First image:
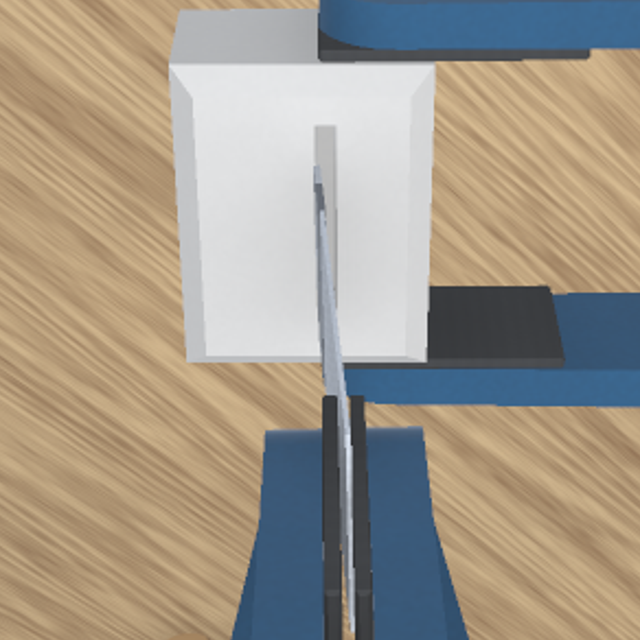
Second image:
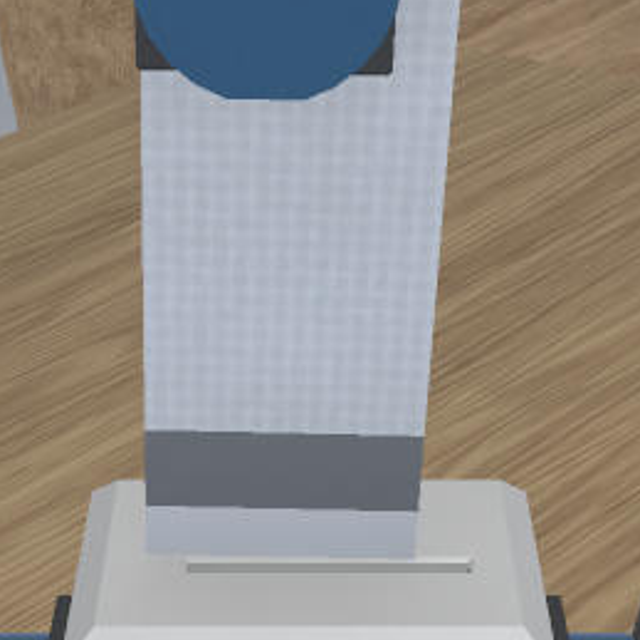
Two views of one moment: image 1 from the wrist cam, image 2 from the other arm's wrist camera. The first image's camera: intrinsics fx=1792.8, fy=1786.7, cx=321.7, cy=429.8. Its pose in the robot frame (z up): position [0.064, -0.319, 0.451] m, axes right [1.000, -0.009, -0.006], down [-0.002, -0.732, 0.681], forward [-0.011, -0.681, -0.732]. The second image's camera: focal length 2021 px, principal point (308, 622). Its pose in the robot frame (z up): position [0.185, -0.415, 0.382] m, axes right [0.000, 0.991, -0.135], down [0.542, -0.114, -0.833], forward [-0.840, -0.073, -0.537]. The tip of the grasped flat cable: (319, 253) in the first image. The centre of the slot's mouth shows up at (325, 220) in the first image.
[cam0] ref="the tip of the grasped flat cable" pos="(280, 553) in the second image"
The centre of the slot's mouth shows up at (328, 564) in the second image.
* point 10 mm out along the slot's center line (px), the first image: (324, 271)
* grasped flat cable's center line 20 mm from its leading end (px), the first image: (330, 355)
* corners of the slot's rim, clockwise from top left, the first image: (316, 128), (333, 128), (334, 306), (318, 306)
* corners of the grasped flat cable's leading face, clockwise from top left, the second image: (148, 548), (411, 553), (412, 559), (147, 553)
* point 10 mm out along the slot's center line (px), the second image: (328, 437)
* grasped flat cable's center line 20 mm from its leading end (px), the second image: (289, 298)
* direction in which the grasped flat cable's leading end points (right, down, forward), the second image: [-0.04, 0.81, 0.59]
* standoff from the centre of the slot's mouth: 1 mm
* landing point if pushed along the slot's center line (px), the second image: (280, 560)
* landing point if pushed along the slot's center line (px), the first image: (319, 250)
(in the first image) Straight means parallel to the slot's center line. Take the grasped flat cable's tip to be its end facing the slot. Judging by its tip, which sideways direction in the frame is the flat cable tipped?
Left
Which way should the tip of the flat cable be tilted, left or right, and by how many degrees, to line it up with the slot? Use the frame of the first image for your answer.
Right, 4 degrees
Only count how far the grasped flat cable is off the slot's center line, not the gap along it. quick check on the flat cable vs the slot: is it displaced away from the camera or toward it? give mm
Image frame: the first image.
away from the camera, 3 mm
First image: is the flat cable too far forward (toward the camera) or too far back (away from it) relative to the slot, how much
too far back, 3 mm
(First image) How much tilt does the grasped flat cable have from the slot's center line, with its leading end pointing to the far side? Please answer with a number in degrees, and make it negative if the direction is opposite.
2
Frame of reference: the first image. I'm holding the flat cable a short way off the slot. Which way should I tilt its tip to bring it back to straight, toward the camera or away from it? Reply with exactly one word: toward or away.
toward
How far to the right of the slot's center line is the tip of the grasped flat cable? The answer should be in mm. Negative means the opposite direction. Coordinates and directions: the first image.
-1
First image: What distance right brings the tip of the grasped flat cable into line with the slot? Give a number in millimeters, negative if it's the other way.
1
